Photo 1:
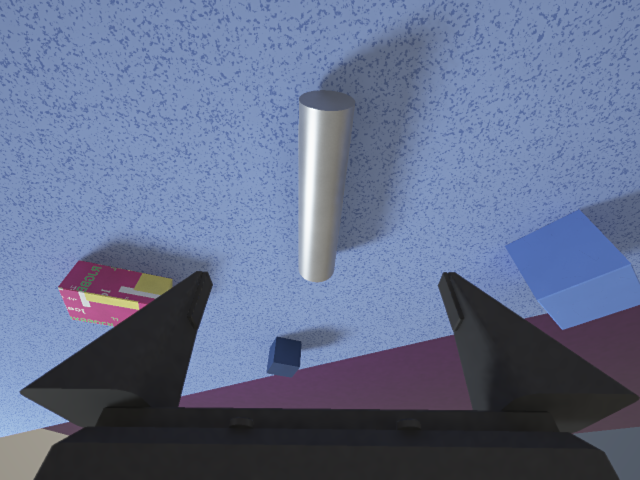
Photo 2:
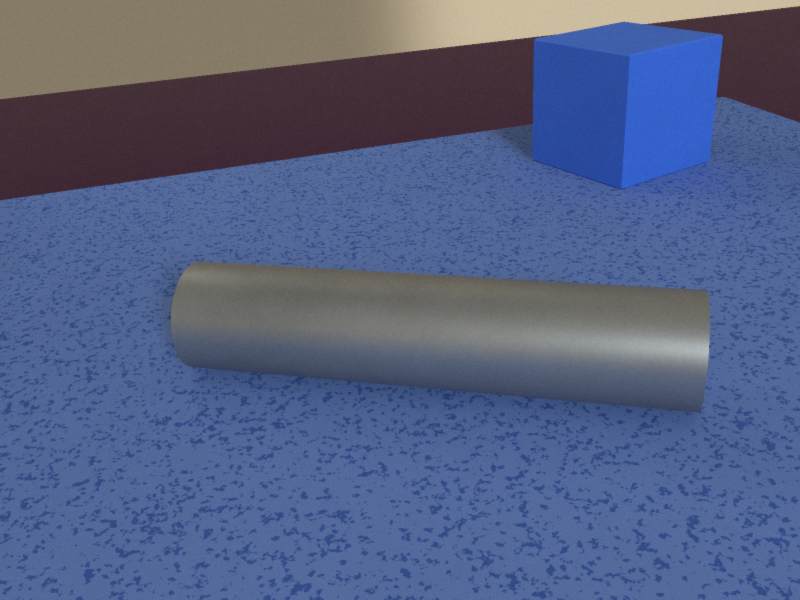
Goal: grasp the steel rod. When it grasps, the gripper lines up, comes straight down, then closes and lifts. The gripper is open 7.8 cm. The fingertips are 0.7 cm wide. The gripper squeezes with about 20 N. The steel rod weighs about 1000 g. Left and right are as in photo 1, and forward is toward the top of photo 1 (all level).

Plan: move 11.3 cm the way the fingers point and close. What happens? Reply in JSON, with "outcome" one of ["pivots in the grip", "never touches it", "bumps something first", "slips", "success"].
{"outcome": "slips"}
